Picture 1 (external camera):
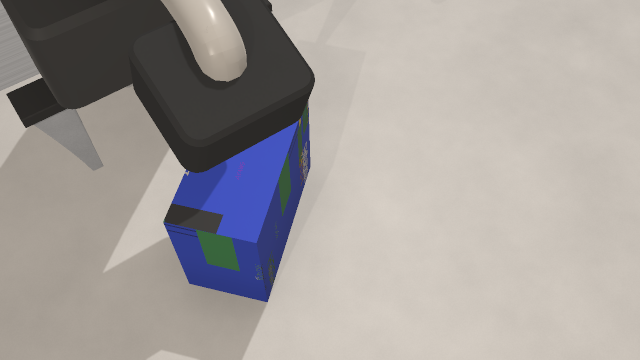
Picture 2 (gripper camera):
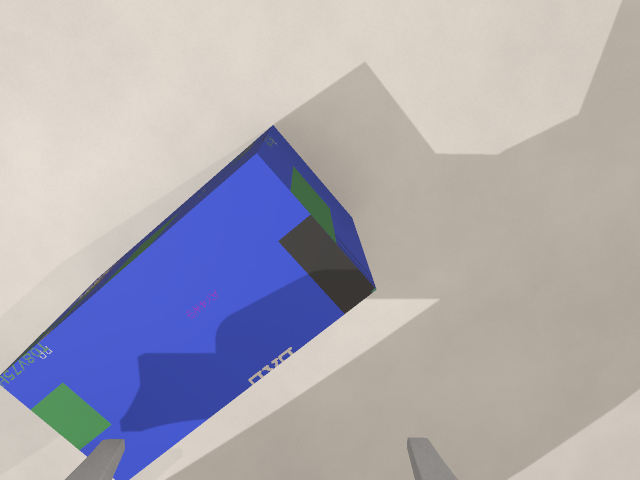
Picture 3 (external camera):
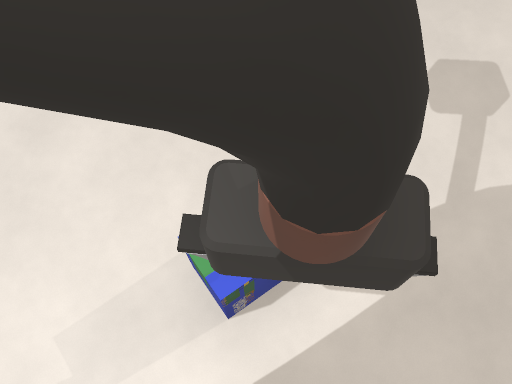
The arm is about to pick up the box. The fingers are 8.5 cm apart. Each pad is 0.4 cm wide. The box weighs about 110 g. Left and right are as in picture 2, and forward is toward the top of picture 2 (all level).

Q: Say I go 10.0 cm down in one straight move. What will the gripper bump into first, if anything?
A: The box
